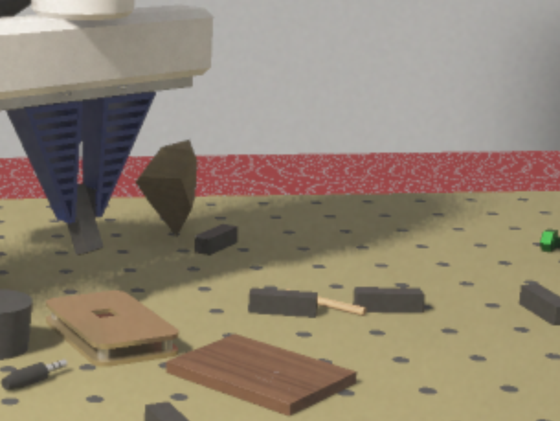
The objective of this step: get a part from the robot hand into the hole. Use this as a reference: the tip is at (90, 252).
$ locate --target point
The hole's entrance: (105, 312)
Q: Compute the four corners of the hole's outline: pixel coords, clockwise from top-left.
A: (90, 310), (111, 308), (120, 315), (99, 317)

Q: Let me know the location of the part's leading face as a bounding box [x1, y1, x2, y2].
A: [78, 248, 102, 255]

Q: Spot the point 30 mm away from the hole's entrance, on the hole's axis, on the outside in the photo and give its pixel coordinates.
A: (106, 253)

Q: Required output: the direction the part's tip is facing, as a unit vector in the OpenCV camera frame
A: [0.29, 0.96, 0.05]

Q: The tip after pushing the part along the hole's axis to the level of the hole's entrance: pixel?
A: (89, 292)

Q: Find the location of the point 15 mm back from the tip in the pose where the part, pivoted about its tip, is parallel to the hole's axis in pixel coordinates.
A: (90, 223)

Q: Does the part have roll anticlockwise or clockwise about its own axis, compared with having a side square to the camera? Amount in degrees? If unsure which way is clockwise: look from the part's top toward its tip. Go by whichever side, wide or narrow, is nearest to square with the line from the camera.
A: Can't tell exactly from this view: somewhere between 22° anticlockwise and 64° anticlockwise. A closer look or another angle would help.

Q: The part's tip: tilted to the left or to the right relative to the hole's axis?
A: right

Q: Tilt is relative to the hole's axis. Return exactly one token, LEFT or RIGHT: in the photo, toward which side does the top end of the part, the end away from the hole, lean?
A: LEFT

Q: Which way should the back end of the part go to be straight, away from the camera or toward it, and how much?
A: Toward the camera, 13 degrees.

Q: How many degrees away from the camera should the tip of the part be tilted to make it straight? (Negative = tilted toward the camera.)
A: 13°

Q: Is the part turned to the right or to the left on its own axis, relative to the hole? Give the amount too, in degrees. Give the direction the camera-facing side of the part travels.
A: Can't tell exactly from this view: probably between 17° left and 24° right. A closer look or another angle would help.

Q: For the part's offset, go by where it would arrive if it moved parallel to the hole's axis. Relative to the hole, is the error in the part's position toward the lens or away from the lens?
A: Away from the lens

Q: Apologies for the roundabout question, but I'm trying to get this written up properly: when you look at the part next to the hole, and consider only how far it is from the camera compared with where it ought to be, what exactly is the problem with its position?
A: It's too far from the camera
